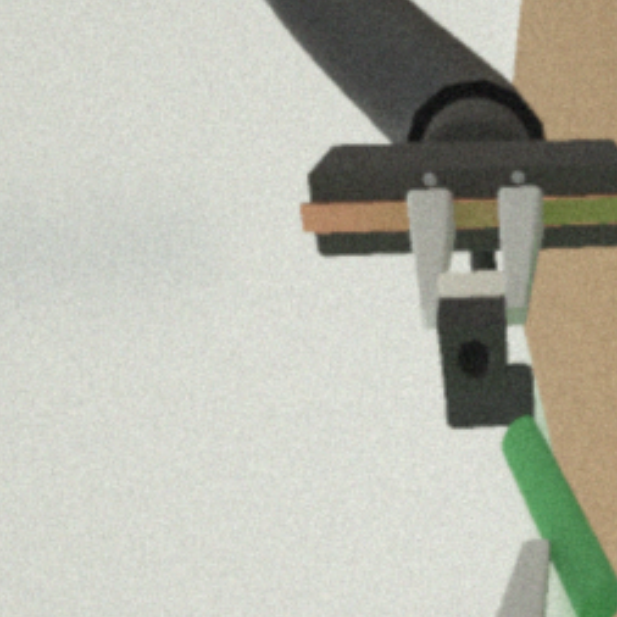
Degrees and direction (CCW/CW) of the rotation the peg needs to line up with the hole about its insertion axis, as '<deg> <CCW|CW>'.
21.9 CCW
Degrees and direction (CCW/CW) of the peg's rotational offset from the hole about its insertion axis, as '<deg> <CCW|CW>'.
21.9 CW
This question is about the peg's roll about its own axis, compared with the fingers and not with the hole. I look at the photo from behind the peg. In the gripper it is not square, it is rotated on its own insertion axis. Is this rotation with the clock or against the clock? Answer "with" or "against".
with
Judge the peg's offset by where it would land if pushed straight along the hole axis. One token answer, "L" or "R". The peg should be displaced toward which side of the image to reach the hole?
L
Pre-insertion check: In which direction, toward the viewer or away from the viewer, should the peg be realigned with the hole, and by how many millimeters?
Away from the viewer, 7.3 mm
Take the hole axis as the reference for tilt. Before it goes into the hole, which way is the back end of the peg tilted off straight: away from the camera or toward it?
The back end is tilted 4.1° toward the camera.
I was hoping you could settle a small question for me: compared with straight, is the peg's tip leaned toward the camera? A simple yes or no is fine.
No
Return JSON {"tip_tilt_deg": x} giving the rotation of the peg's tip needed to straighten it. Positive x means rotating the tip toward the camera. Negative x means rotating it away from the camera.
{"tip_tilt_deg": 4.1}
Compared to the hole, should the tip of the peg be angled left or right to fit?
Right.
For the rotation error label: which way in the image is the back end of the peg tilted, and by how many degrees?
Right, 13.9°
